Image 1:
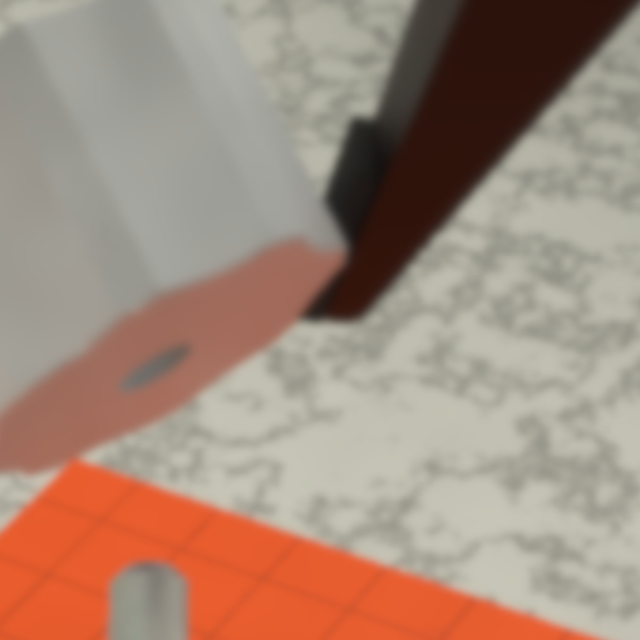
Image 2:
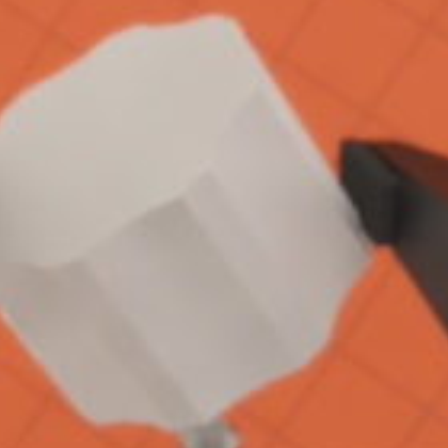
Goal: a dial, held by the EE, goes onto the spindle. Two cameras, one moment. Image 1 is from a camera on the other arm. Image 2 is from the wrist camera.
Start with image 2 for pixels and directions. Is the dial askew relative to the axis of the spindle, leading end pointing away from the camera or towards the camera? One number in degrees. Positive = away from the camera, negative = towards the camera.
4
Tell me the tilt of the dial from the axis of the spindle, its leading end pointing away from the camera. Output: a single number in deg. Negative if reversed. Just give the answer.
4
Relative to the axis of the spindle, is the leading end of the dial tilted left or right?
Right
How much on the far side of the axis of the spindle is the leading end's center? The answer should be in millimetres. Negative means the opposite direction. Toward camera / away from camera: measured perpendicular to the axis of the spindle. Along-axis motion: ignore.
0
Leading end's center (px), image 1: (155, 368)
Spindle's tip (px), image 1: (149, 568)
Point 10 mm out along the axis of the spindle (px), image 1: (153, 436)
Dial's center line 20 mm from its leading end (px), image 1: (32, 131)
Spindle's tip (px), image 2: (210, 426)
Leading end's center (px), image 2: (211, 299)
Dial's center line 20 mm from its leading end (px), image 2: (99, 143)
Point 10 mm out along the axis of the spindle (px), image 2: (211, 344)
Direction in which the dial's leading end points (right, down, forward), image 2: [0.55, 0.70, 0.45]
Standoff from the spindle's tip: 15 mm
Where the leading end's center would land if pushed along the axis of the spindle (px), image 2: (210, 426)
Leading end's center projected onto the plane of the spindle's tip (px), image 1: (149, 568)
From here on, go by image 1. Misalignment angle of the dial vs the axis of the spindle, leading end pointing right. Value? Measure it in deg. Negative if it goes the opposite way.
29
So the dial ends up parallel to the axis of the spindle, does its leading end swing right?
No
